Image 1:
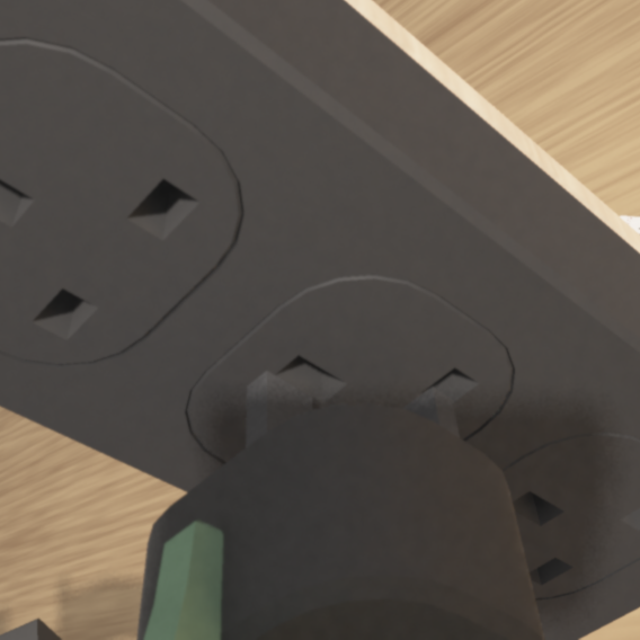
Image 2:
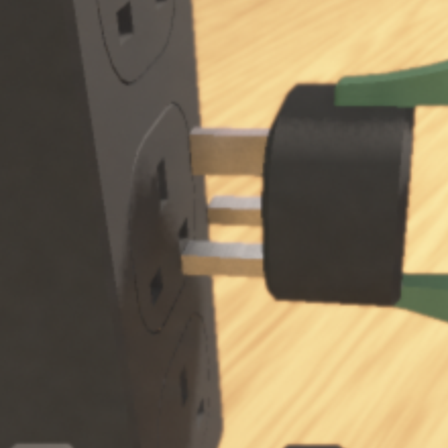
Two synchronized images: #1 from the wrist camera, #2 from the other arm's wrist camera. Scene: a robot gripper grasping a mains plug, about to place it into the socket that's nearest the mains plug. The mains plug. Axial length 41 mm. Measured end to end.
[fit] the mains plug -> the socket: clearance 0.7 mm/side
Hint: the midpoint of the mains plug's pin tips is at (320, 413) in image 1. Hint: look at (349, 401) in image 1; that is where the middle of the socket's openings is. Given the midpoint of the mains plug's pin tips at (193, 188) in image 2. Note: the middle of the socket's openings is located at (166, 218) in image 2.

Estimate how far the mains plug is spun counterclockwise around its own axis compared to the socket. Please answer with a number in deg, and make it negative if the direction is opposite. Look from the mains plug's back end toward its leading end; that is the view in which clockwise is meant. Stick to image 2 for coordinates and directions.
-1.7

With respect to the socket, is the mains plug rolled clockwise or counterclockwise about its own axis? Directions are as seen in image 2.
clockwise

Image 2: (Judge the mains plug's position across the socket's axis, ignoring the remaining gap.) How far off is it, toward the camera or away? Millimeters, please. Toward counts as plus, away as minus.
+2.4 mm

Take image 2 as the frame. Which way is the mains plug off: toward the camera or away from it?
Toward the camera, 2.4 mm.

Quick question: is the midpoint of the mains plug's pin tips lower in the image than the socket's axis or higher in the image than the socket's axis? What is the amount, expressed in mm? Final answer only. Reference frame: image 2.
higher, 6.0 mm

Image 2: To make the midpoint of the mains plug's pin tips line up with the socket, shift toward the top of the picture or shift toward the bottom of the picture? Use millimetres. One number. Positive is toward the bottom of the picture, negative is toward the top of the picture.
6.0
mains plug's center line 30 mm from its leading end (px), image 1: (331, 610)
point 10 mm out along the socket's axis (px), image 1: (354, 455)
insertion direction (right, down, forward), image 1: [-0.06, -0.66, 0.75]
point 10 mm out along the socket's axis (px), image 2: (214, 219)
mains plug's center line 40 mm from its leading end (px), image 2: (403, 193)
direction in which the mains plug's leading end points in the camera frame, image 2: [-0.97, -0.08, 0.25]
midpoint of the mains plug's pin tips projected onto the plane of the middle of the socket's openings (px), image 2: (163, 187)
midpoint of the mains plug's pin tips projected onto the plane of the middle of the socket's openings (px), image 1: (318, 381)
